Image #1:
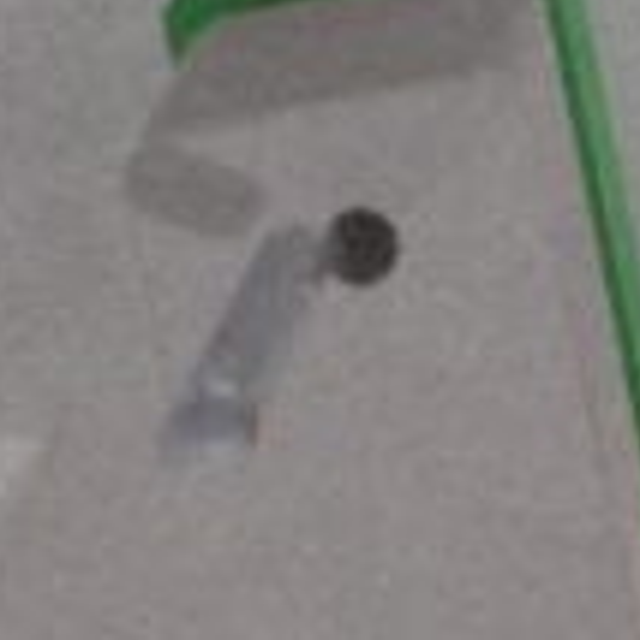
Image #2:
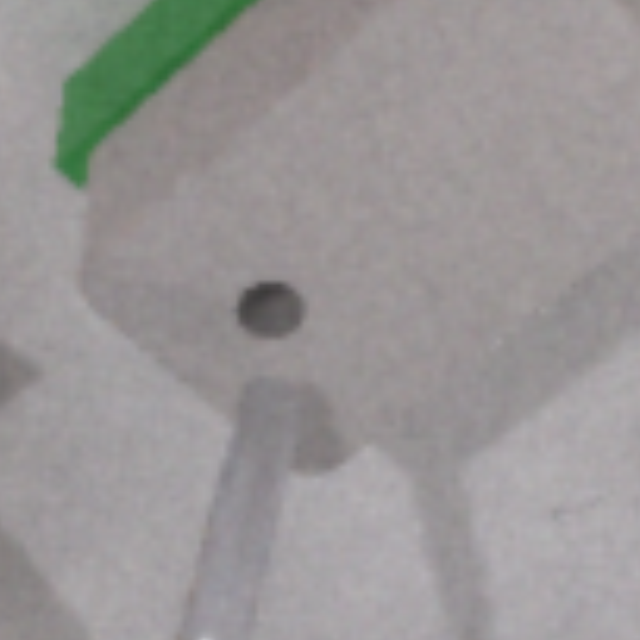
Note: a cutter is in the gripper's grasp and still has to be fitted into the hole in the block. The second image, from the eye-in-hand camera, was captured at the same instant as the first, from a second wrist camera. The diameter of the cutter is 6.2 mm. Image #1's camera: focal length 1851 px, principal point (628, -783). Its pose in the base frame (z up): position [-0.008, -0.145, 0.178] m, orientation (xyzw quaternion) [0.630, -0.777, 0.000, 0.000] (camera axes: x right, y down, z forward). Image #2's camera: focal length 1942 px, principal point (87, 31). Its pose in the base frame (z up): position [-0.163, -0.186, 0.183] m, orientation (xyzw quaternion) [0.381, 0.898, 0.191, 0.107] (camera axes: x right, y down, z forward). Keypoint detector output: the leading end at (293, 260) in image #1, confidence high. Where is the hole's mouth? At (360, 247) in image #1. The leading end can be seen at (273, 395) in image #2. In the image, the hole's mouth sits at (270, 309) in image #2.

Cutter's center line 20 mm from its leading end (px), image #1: (250, 350)
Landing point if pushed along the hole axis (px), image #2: (270, 354)
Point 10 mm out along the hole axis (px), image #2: (274, 367)
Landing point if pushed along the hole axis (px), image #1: (308, 214)
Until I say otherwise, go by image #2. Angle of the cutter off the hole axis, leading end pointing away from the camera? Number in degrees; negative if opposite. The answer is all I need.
-5
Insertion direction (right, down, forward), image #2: [0.05, -0.43, 0.90]
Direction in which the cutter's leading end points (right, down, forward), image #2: [0.24, -0.51, 0.82]
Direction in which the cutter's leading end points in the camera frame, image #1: [-0.02, 0.22, 0.97]
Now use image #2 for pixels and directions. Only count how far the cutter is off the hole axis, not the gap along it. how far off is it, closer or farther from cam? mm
farther, 5.4 mm
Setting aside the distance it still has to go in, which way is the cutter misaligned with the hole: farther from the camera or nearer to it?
Farther
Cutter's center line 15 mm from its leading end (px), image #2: (246, 504)
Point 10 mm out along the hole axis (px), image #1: (342, 315)
